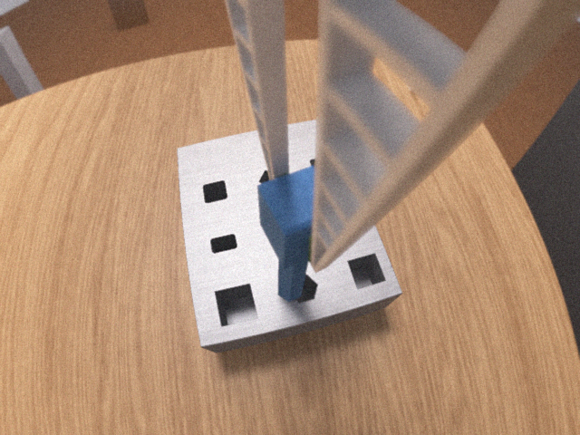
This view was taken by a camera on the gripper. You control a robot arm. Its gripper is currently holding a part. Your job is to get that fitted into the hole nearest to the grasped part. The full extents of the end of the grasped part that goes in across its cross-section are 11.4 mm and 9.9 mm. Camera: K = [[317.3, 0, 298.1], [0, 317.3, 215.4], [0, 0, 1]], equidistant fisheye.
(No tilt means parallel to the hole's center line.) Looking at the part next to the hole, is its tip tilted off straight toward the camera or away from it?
Its tip is tilted off toward the camera.

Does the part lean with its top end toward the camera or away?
away

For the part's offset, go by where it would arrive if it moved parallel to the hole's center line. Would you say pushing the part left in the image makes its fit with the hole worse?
Yes

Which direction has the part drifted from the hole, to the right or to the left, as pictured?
It has drifted to the left.

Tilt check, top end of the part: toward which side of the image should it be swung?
Left

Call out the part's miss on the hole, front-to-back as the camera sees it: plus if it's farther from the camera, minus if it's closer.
-1.0 mm

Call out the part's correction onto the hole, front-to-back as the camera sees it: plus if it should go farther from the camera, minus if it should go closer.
+1.0 mm

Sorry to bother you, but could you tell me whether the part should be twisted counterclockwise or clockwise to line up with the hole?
Clockwise

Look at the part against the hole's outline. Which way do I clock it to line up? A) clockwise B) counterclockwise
A
